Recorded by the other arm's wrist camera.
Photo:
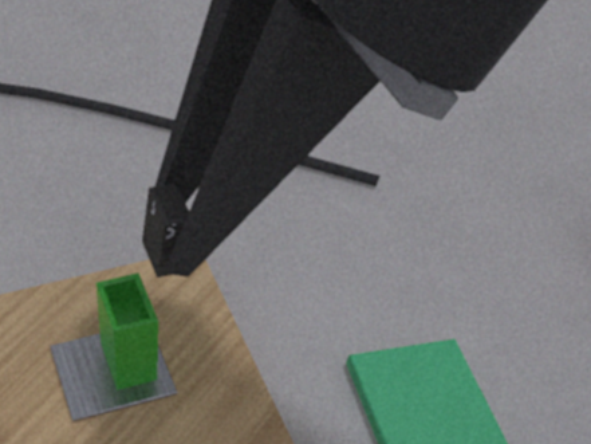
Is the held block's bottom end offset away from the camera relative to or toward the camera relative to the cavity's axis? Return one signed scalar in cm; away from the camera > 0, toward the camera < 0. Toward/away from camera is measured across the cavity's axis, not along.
0.05
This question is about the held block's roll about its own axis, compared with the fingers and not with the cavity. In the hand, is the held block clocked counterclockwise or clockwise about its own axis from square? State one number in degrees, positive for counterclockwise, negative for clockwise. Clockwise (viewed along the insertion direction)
0.3
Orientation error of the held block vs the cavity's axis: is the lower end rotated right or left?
left
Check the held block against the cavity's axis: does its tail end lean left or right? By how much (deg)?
right, 5.5°
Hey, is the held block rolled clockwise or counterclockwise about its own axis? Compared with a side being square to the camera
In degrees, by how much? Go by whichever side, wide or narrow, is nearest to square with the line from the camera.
counterclockwise, 25.4°
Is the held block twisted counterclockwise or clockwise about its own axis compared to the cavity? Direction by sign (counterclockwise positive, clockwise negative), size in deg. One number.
0.3
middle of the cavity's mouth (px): (126, 300)
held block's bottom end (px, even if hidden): (161, 259)
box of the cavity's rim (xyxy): [103, 277, 150, 324]
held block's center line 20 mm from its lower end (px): (169, 213)
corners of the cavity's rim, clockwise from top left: (103, 284), (134, 277), (150, 316), (118, 324)
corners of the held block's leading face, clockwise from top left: (145, 245), (165, 241), (178, 273), (158, 277)
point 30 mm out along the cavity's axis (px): (124, 238)
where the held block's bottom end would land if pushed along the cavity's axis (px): (160, 299)
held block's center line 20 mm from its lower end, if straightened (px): (163, 213)
